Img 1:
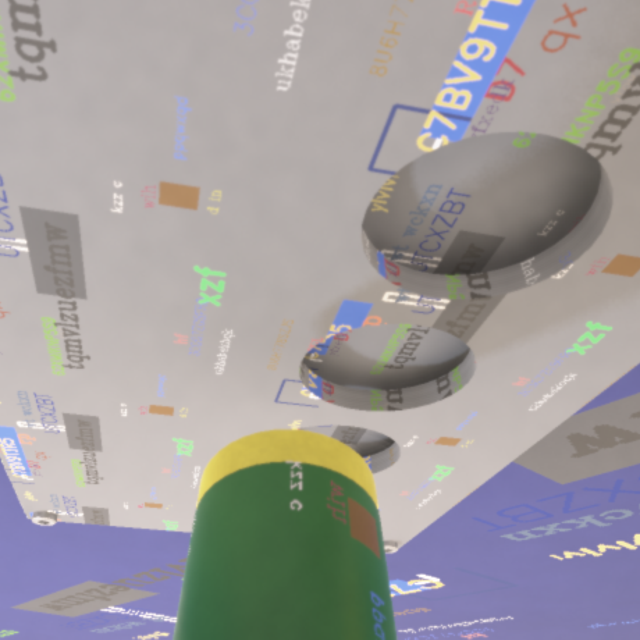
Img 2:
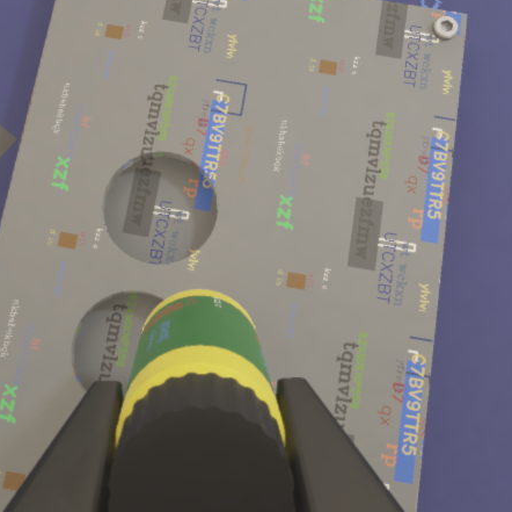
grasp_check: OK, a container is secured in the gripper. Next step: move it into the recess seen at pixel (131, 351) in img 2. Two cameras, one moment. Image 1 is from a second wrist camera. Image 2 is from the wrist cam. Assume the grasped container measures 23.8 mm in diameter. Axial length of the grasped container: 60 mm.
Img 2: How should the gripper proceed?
Tilt the container's tail end 20.8 deg toward the top of the picture, pivoting on its leading end. Shift the container 15.1 mm to the left. Then slide it straight in.
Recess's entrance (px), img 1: (386, 372)
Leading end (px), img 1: (287, 481)
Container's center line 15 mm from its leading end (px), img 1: (286, 585)
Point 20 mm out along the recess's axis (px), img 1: (398, 503)
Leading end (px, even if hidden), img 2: (198, 344)
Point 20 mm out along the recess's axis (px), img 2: (123, 345)
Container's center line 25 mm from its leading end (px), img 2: (199, 389)
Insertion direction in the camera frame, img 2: [-0.01, 0.23, 0.97]
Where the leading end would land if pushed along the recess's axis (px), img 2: (198, 349)
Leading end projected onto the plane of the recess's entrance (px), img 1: (290, 370)
